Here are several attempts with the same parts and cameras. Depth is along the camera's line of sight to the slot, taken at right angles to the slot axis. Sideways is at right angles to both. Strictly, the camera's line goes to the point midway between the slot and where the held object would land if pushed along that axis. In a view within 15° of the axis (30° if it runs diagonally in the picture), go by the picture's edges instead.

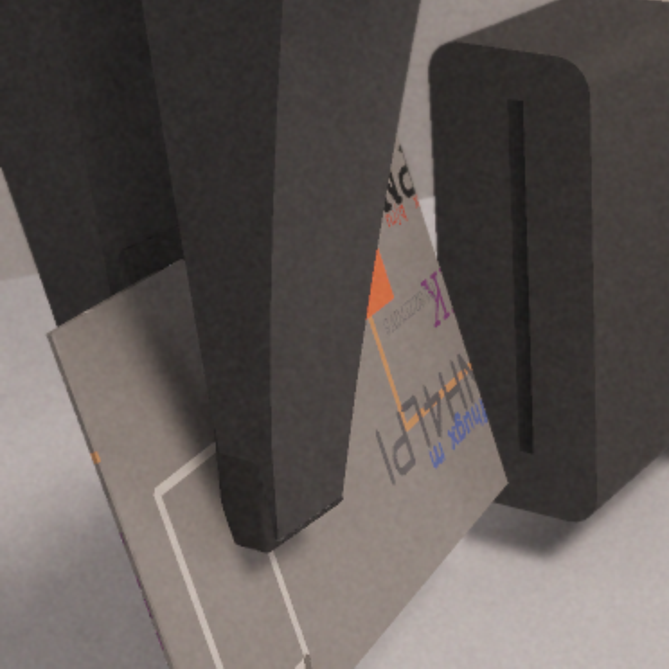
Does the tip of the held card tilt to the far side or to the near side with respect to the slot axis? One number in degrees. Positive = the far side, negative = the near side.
+13
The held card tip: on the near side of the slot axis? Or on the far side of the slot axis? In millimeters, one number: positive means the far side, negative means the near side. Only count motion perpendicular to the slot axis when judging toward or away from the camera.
+7
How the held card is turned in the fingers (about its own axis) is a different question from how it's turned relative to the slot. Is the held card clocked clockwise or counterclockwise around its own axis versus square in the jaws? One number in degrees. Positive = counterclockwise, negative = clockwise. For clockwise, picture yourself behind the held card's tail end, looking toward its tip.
+18
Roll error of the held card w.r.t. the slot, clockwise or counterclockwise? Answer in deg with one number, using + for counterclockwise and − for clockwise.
+17
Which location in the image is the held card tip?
[451, 312]
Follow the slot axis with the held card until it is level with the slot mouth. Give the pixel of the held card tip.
[483, 293]
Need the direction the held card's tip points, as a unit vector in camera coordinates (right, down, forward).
[0.18, -0.27, 0.95]

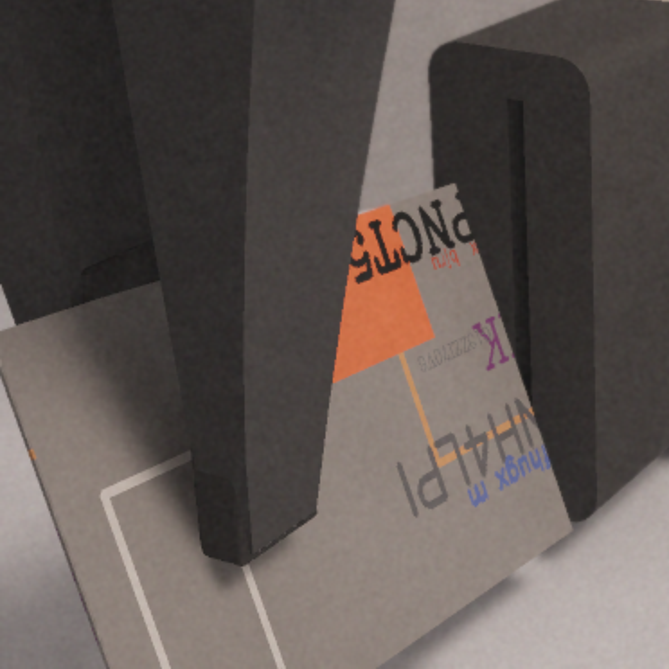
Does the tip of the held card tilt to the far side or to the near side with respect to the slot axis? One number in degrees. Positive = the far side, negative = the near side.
+4
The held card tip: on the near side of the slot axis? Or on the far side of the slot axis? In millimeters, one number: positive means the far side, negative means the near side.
+6
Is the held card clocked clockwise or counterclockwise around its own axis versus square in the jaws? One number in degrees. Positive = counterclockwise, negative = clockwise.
+24
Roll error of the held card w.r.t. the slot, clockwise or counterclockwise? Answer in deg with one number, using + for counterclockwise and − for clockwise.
+24
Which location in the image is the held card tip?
[512, 358]
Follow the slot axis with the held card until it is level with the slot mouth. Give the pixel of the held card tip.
[526, 348]
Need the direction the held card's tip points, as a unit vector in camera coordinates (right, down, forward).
[0.39, -0.20, 0.90]

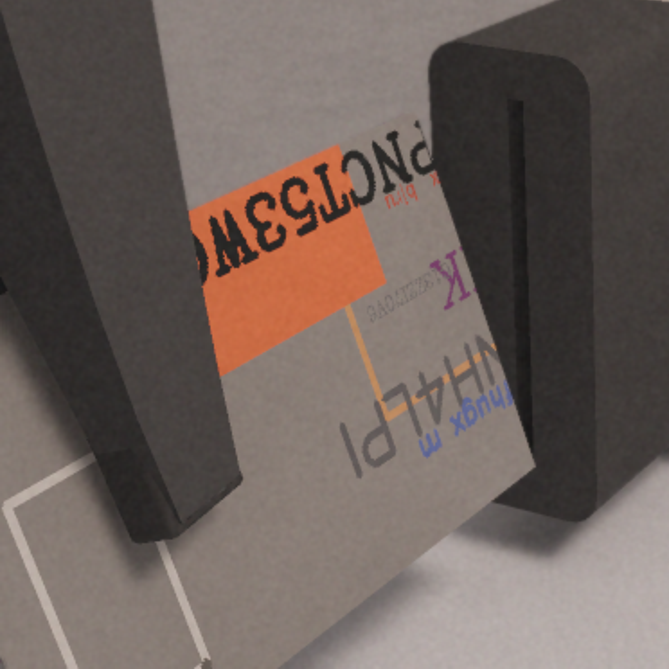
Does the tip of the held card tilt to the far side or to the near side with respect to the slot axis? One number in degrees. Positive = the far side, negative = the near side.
-3
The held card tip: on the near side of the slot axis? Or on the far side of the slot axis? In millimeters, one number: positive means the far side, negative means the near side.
-2
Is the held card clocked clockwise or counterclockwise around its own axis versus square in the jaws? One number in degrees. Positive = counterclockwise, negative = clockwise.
0
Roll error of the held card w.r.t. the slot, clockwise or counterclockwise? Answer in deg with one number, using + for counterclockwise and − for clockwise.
+18
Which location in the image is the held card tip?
[475, 292]
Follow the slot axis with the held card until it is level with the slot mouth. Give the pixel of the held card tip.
[520, 264]
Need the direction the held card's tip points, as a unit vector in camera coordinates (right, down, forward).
[0.44, -0.33, 0.84]

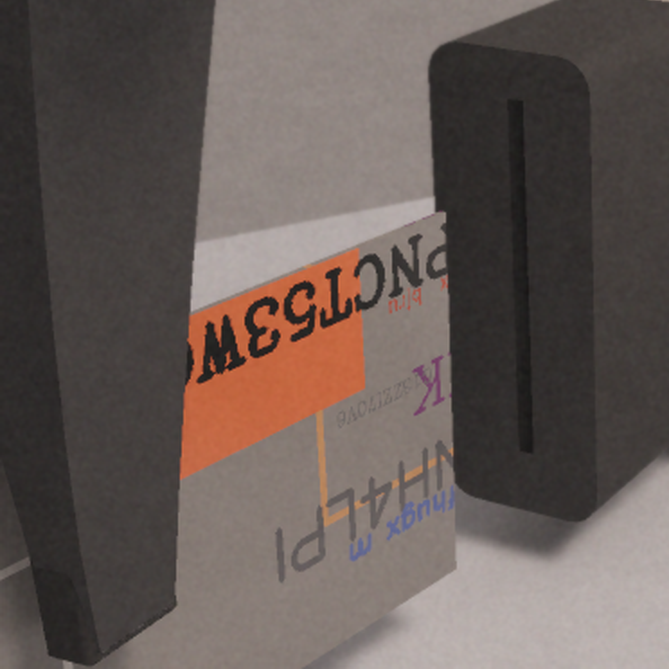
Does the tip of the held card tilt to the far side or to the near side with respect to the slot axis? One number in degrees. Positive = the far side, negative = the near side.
-6
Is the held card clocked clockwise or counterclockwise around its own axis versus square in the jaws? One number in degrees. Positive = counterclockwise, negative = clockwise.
-5
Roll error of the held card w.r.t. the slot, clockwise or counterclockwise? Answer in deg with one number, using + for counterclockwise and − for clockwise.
-1
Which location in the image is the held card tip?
[449, 395]
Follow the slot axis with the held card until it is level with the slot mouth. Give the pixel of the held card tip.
[536, 337]
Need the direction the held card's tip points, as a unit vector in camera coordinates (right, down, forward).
[0.52, -0.28, 0.81]

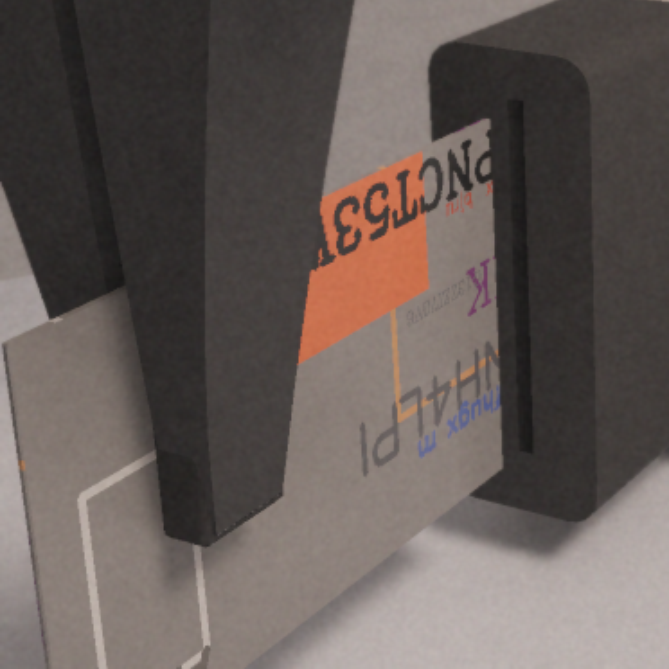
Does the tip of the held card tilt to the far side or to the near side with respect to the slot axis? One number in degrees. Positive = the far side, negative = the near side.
0
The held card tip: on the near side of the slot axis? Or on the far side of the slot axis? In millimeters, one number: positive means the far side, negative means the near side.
0
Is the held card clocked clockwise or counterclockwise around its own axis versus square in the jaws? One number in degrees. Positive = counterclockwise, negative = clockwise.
0
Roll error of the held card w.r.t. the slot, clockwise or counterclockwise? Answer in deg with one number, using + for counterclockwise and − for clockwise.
0
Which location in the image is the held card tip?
[494, 298]
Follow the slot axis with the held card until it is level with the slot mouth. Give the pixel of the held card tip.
[520, 282]
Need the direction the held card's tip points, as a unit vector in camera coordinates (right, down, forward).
[0.40, -0.30, 0.86]

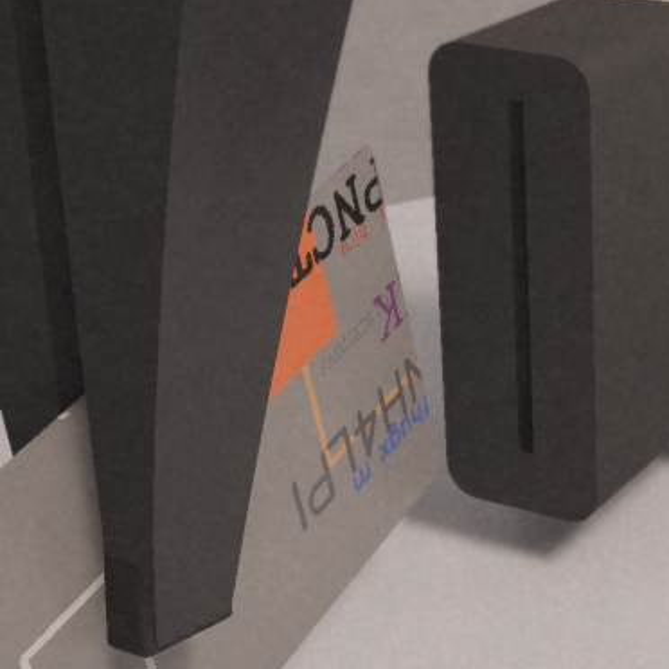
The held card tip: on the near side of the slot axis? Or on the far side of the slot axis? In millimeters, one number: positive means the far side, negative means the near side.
+8
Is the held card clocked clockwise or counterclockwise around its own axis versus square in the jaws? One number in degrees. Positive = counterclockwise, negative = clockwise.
-1
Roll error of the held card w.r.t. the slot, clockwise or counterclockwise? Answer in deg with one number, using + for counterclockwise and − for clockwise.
+2
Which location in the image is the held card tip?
[406, 314]
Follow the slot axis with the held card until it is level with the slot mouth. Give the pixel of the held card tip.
[466, 279]
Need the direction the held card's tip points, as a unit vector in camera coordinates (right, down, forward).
[0.32, -0.48, 0.81]

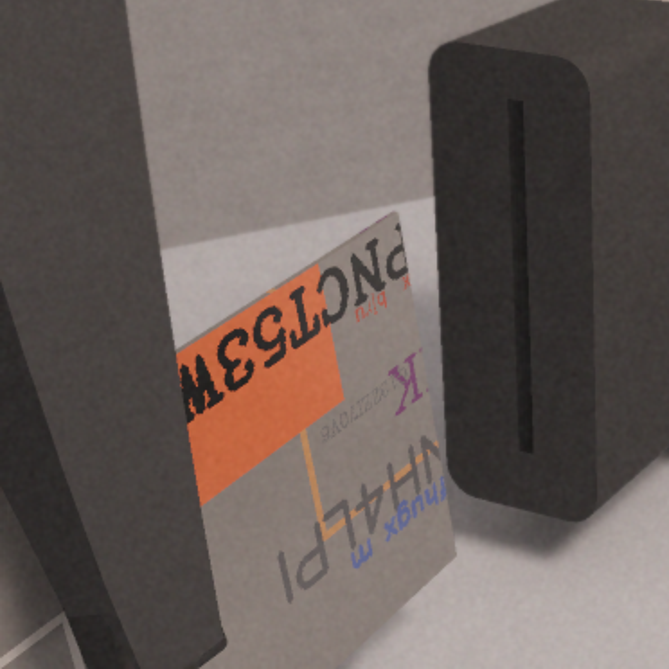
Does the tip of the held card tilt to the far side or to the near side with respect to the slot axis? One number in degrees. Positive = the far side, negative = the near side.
-5
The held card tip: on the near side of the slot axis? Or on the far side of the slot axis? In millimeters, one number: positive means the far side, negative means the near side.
+5
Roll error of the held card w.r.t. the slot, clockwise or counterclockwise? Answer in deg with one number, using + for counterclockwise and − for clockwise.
+3
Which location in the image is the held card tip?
[427, 390]
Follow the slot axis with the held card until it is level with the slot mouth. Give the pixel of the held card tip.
[520, 328]
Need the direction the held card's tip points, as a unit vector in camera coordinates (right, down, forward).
[0.44, -0.40, 0.81]

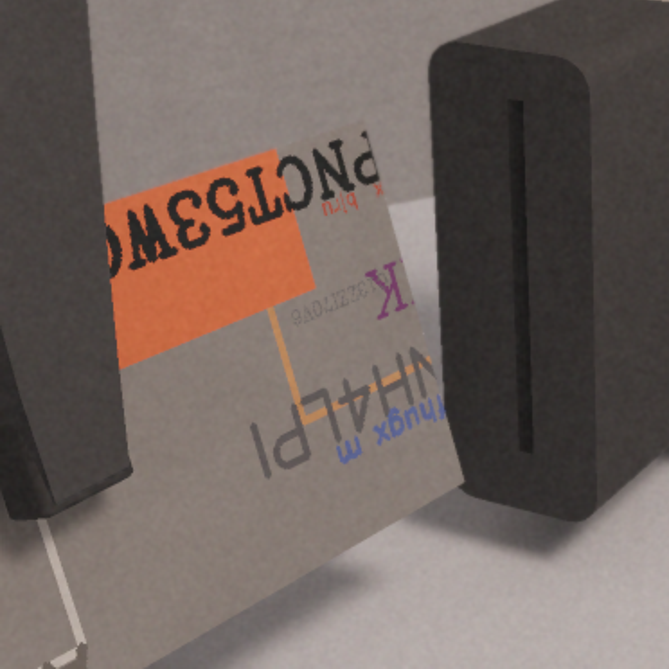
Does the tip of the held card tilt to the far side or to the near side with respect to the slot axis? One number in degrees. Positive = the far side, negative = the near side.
-6
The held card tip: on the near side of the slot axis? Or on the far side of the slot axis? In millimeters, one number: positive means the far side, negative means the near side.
+7
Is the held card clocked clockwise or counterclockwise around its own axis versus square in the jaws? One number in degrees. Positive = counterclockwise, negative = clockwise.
0
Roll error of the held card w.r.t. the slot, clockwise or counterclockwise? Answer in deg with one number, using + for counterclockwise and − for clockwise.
+17
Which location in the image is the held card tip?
[413, 304]
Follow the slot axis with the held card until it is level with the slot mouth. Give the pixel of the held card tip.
[469, 271]
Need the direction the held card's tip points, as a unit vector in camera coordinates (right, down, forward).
[0.53, -0.28, 0.80]
